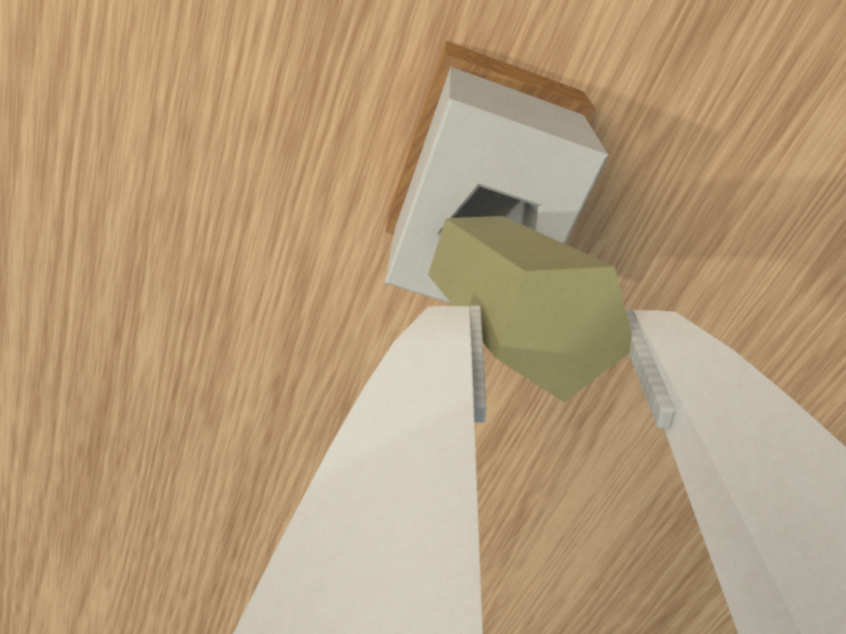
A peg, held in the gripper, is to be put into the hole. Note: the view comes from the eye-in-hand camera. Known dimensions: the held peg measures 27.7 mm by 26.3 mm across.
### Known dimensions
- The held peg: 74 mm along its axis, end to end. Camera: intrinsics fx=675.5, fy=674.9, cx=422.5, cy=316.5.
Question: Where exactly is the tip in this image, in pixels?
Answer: (474, 257)
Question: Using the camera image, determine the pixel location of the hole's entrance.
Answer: (493, 235)
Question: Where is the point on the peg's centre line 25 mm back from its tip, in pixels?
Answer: (497, 275)
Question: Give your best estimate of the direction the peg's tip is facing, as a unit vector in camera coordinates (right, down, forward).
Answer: [-0.16, -0.27, 0.95]
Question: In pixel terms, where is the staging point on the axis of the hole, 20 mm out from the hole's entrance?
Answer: (496, 265)
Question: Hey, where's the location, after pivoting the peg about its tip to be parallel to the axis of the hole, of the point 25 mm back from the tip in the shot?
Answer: (476, 299)
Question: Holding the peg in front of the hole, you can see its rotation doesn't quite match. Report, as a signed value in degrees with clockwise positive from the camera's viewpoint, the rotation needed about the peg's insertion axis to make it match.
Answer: +19 degrees
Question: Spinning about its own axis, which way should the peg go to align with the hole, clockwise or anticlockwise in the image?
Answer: It should go clockwise.
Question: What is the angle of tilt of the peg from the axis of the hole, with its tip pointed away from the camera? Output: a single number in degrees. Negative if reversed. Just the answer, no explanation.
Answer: 14
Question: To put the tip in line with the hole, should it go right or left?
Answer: Right
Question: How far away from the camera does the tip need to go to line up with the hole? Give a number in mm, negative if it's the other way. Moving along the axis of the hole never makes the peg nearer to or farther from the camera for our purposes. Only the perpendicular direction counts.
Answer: -4.0
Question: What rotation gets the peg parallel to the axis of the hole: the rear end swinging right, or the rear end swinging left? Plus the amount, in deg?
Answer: 13 degrees left
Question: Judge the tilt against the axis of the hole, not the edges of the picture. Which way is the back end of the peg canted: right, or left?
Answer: It's canted right.
